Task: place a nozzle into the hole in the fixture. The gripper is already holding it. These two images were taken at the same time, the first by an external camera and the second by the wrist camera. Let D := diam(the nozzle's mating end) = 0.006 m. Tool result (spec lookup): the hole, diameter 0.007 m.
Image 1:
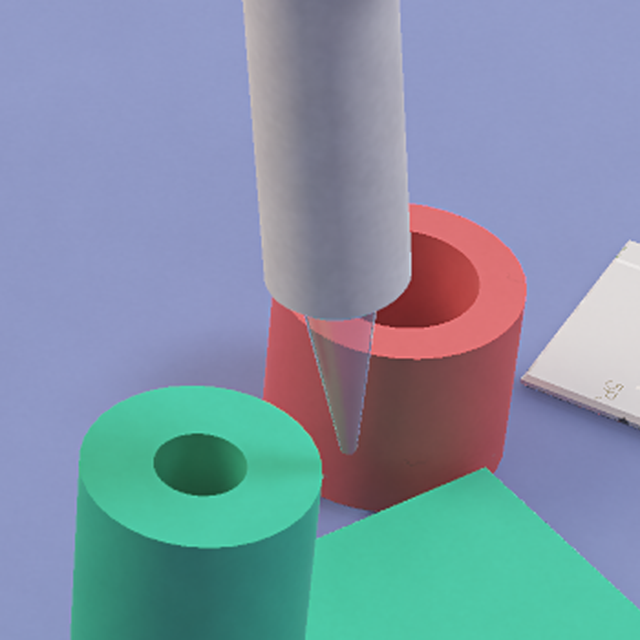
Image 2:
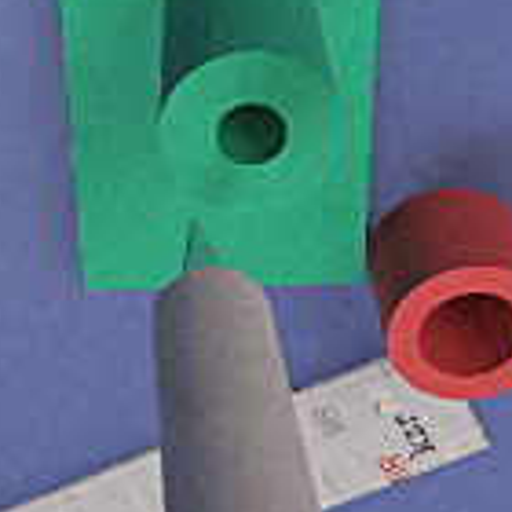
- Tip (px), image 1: [348, 449]
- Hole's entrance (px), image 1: [200, 464]
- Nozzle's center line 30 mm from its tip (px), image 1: [328, 124]
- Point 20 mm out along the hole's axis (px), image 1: [216, 254]
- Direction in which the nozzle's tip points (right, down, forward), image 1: [0.12, 0.78, 0.61]
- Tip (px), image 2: [195, 225]
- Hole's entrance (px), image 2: [251, 134]
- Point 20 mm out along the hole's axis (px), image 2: [264, 259]
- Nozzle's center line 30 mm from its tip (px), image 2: [226, 416]
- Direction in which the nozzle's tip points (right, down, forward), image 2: [-0.09, -0.36, 0.93]
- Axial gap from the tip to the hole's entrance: 2 mm
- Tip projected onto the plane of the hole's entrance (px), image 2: [195, 215]
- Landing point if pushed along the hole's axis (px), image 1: [346, 466]
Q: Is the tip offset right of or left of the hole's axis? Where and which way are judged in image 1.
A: Right
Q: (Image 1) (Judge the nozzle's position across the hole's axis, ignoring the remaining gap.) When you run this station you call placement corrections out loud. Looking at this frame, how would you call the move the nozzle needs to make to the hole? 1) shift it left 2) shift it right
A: 1
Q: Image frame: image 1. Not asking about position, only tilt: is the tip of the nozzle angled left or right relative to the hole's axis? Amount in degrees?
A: Right, 7°
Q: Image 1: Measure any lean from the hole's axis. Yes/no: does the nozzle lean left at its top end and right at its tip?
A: yes
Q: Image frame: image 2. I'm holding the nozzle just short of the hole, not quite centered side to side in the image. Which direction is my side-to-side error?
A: Leftward.
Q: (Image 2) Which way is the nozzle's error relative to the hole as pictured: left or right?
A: Left
